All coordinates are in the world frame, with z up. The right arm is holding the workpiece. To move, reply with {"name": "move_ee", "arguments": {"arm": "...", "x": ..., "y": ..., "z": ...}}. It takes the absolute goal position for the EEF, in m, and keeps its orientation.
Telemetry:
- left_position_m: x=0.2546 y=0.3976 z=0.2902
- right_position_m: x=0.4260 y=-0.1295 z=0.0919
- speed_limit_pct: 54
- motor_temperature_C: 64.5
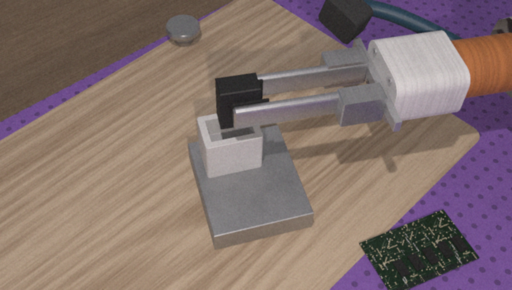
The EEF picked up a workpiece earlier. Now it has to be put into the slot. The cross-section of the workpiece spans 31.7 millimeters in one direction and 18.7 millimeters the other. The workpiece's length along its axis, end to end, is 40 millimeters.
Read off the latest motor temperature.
64.5 C

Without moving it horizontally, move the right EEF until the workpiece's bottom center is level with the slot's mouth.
{"name": "move_ee", "arguments": {"arm": "right", "x": 0.4260, "y": -0.1295, "z": 0.0799}}

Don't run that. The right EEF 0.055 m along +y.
{"name": "move_ee", "arguments": {"arm": "right", "x": 0.4260, "y": -0.0745, "z": 0.0919}}
